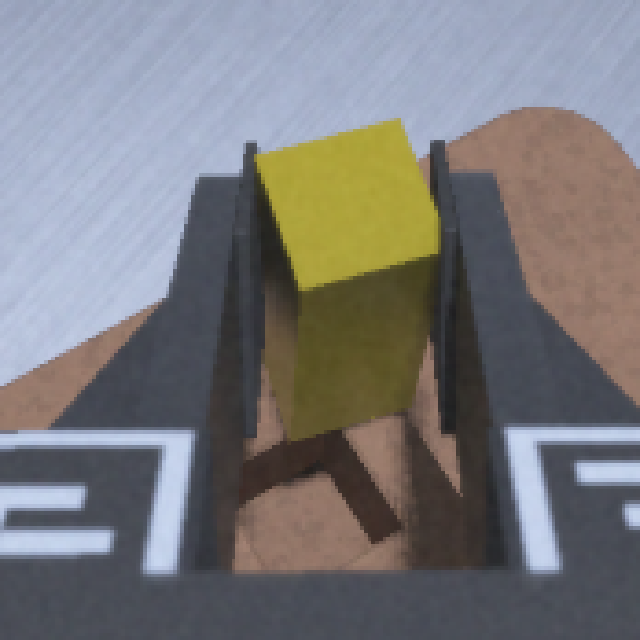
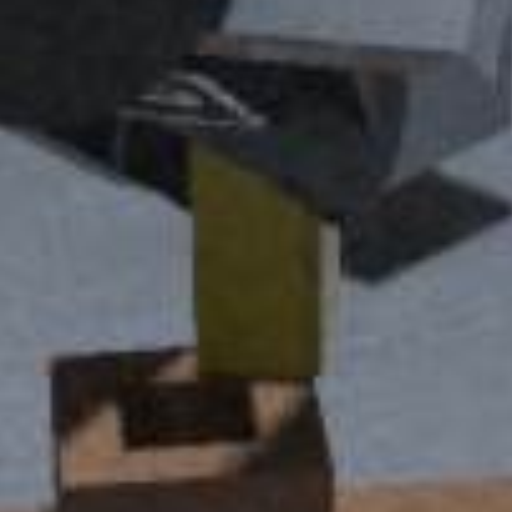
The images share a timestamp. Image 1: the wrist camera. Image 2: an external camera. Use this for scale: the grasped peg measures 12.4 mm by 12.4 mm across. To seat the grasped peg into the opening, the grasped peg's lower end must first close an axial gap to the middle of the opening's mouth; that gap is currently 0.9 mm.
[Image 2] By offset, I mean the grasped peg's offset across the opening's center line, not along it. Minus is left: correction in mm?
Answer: -8 mm

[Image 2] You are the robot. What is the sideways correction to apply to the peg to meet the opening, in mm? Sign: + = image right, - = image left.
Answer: -8 mm
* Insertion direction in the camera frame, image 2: [0.08, 0.78, 0.62]
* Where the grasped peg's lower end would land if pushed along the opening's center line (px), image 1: (330, 370)
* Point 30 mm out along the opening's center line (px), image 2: (181, 128)
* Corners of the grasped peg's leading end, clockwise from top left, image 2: (215, 315), (338, 320), (320, 376), (195, 371)
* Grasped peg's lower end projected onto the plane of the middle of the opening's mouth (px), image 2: (267, 353)
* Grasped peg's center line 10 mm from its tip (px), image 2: (266, 253)
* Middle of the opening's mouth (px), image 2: (187, 410)

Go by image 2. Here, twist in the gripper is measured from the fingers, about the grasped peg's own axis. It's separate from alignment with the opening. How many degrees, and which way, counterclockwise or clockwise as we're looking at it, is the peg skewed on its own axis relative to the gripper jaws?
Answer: 17 degrees counterclockwise

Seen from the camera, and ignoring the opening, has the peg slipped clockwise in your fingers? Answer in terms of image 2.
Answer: No

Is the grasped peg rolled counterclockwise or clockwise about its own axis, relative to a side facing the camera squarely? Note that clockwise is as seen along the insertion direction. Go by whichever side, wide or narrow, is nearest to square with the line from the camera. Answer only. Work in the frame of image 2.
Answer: Clockwise
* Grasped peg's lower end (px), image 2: (267, 345)

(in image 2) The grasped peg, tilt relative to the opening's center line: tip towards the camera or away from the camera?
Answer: Towards

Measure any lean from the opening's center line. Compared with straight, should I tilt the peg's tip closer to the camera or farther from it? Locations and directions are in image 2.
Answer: Farther from the camera.

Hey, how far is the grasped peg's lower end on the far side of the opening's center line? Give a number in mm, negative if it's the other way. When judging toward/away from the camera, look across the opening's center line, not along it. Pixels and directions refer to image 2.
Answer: 11

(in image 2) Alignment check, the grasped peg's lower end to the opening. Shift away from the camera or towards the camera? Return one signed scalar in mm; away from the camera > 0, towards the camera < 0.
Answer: -11
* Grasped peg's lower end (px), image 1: (331, 367)

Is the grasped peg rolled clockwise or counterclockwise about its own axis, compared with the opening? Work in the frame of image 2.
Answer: Clockwise

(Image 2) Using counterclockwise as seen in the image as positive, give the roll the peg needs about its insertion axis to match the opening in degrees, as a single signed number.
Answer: 14
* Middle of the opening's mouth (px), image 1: (308, 502)

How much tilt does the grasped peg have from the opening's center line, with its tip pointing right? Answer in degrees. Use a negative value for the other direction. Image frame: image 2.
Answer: 0

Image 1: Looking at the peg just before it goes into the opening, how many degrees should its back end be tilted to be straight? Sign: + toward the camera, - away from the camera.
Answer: +2°

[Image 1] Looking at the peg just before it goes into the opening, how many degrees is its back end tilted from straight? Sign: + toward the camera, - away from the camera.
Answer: -2°
